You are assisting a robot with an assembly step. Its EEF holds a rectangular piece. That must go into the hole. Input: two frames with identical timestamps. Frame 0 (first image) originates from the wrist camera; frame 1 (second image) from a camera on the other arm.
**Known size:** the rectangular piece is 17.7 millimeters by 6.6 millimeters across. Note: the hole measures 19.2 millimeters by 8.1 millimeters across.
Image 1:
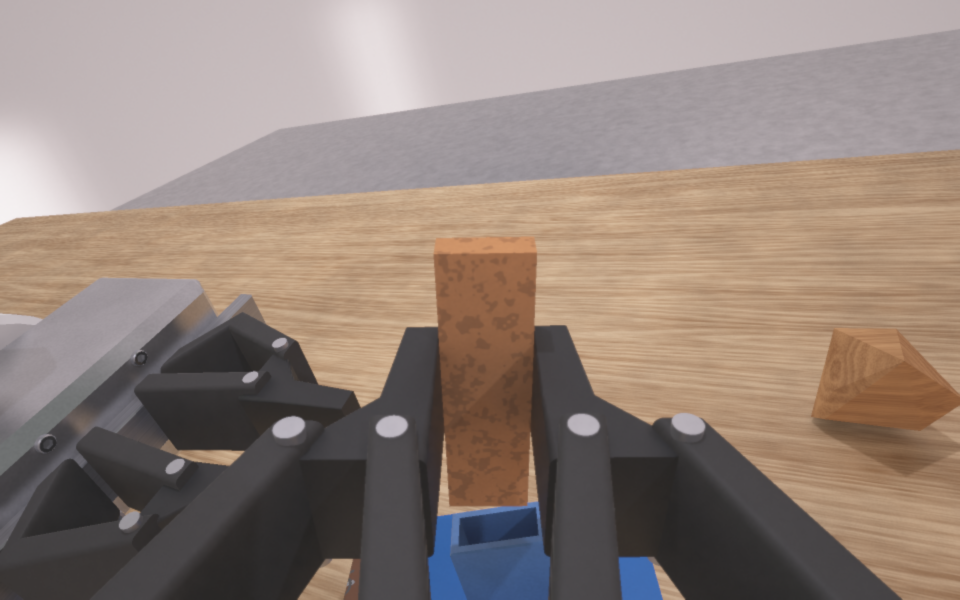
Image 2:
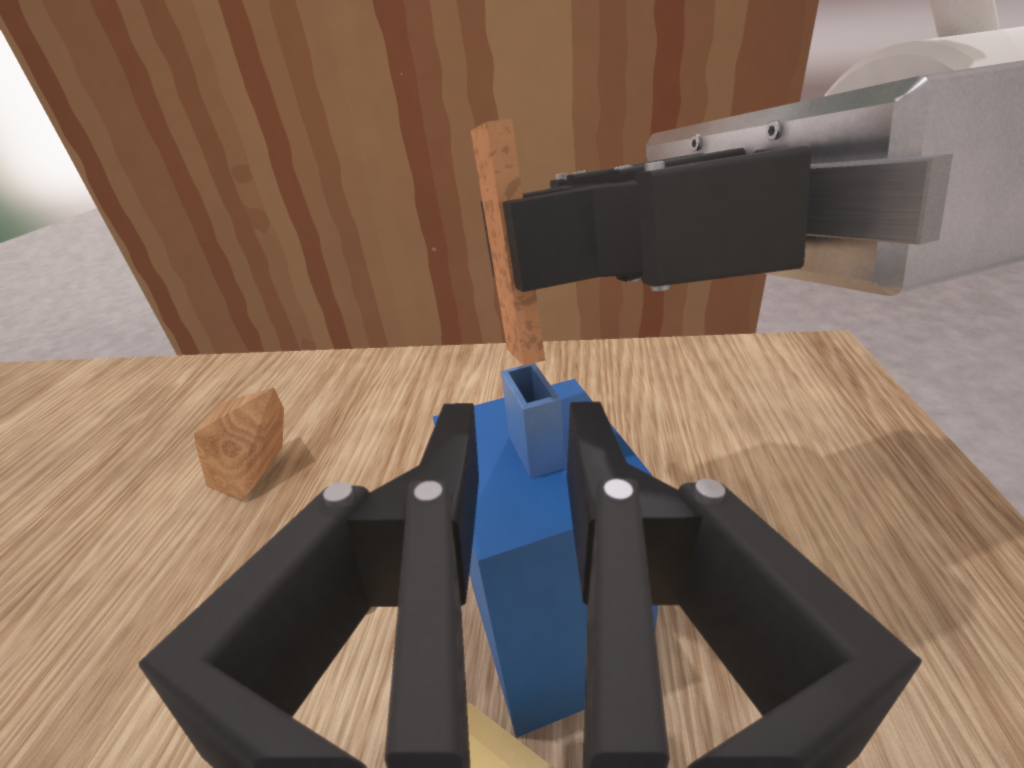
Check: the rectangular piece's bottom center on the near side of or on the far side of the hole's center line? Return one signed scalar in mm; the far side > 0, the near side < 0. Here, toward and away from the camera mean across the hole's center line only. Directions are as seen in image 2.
0
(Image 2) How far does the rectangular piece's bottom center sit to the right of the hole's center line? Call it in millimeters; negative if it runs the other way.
0
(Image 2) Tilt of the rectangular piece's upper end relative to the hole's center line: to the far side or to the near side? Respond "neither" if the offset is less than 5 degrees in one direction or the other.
Far side
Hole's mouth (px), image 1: (497, 526)
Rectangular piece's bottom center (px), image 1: (488, 494)
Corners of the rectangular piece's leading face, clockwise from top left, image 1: (450, 483), (525, 483), (527, 506), (449, 506)
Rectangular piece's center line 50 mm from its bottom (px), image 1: (485, 309)
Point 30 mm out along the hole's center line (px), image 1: (469, 434)
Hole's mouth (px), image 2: (529, 383)
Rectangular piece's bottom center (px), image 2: (525, 354)
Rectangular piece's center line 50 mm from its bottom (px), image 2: (498, 179)
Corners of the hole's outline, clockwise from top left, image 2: (507, 371), (531, 365), (552, 396), (527, 403)
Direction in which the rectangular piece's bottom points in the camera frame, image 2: [0.15, 0.91, 0.38]
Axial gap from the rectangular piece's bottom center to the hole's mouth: 11 mm
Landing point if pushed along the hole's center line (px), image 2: (528, 383)
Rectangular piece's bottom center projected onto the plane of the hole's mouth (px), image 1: (497, 525)
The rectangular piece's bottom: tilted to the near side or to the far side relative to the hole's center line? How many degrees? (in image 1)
Far side, 3 degrees
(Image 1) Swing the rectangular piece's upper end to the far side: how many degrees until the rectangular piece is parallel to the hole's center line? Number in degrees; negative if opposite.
+3
